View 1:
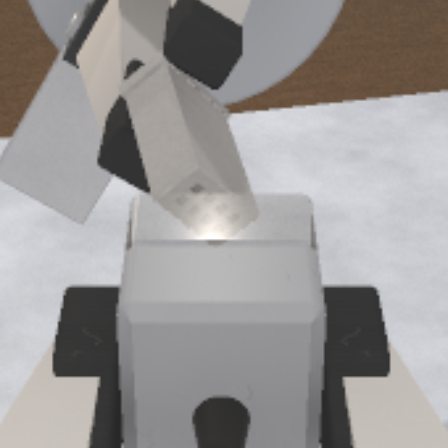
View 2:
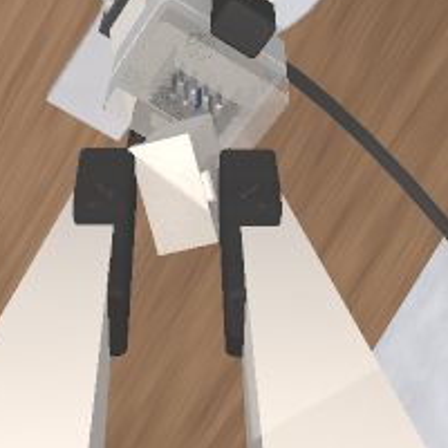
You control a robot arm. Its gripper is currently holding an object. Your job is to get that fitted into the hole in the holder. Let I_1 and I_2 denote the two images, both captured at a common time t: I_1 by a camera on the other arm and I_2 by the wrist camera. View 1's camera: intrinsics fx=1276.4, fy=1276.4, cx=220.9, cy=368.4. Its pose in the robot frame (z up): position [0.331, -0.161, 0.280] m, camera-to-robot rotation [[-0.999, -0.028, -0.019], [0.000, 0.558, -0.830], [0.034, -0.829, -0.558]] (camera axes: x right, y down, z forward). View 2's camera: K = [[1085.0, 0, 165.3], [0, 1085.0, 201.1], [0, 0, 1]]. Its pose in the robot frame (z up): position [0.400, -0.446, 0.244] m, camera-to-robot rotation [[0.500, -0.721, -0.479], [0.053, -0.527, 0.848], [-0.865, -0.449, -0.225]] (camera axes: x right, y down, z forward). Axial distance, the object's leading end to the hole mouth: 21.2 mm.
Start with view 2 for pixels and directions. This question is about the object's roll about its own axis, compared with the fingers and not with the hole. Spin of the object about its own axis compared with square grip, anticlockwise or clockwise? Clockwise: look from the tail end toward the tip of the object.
anticlockwise
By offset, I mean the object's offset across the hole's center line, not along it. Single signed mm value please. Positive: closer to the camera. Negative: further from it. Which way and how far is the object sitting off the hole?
1.4
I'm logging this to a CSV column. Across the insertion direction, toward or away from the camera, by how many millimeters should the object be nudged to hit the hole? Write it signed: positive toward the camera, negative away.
-1.4
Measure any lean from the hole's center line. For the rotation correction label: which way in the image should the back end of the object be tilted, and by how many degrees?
Right, 7°
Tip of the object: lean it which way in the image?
Left
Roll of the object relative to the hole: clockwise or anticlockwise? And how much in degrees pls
clockwise, 40°
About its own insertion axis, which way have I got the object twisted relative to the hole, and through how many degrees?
Clockwise, through 40 degrees.
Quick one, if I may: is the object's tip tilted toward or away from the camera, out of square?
Away
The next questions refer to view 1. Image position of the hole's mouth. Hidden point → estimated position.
(221, 293)
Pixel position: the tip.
(208, 209)
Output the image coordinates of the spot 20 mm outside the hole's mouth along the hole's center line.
(221, 212)
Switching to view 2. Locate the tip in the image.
(197, 161)
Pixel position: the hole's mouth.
(195, 104)
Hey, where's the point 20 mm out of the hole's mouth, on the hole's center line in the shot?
(190, 164)
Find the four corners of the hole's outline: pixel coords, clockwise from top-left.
(173, 66), (242, 107), (216, 141), (148, 102)
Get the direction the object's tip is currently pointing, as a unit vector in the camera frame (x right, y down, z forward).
[0.16, -0.22, 0.96]
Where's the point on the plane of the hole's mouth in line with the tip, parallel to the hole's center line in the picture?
(201, 97)
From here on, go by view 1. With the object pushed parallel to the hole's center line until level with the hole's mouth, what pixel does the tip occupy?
(206, 294)
